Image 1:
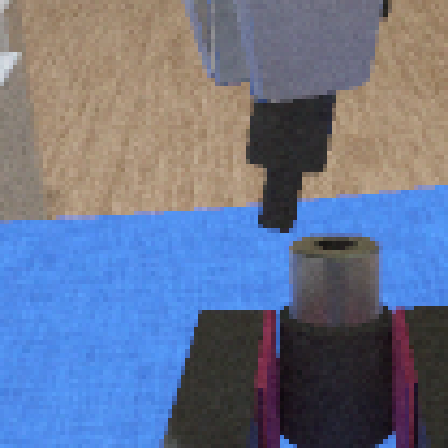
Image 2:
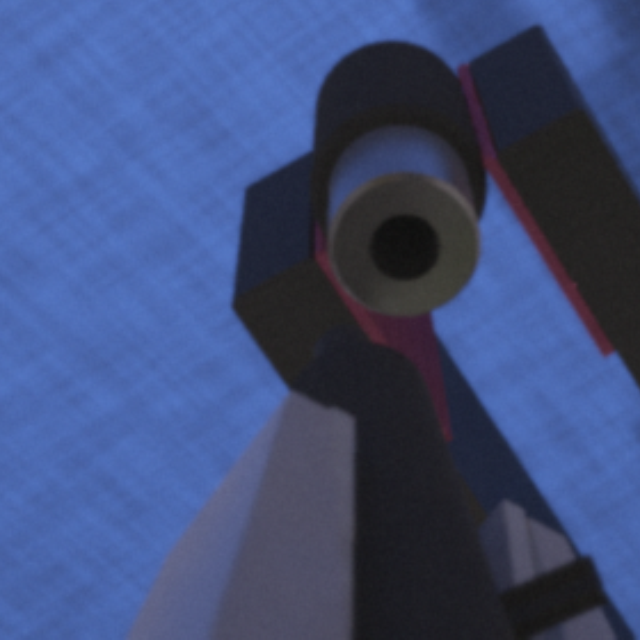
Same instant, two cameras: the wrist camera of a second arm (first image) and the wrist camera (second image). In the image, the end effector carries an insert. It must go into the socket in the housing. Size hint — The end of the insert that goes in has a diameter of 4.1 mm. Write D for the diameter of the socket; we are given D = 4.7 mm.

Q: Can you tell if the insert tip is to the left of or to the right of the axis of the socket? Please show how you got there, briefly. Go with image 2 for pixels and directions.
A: Tip at (343, 353), socket at (405, 247)
Gap along the axis ≈ 2.8 mm
Pushed straight in, it lands at (343, 328)
Its miss has a component of 64.8 px left
Scale that way ≈ 14.6 px/mm
Offset = 64.8 / 14.6 = 4.4 mm
Answer: Left

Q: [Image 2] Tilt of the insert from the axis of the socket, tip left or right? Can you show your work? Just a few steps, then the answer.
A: Tip at (343, 353)
20 mm back along its center line: (390, 564)
If it were straight, that would be at (343, 600)
The difference has a component of 49.0 px right
At about 20.56 px/mm, that's 49.0 / 20.56 = 2.4 mm
Its tail end leans asin(2.4 / 20) = 7° that way, so its tip points left
Answer: Left

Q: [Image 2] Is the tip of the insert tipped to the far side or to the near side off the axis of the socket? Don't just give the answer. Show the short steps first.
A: If it were straight, the insert would be seen about 33° from end-on
It's seen about 28° from end-on
Its tail end leans 33 - 28 = 5° to the near side, so its tip points to the far side
Answer: Far side

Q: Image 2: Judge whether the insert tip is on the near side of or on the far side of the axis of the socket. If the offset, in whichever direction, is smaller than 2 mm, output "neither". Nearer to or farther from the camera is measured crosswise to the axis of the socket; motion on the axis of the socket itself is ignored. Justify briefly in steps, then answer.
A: Image 2: tip at (343, 353), socket at (405, 247)
Image 1: tip at (276, 227), socket at (335, 244)
Let g be the gap along the axis, d the offset away from image 2's camera, and s the offset to the right in image 2
s ≈ -4.4 mm
In image 2 it looks 6.1 mm out along the axis: 0.48 g + 0.88 d + 0.05 s = 6.1
In image 1 it looks 1.9 mm out along the axis: 0.97 g - 0.23 d - 0.12 s = 1.9
Solving: g = 2.8 mm, d = 5.7 mm
Answer: Far side
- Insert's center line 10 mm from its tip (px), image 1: (288, 140)
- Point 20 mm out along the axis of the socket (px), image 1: (334, 72)
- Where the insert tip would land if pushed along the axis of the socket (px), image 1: (276, 250)

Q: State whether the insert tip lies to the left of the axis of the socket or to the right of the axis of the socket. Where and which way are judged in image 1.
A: Left

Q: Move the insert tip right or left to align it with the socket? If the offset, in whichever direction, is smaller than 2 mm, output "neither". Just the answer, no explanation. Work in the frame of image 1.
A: Right
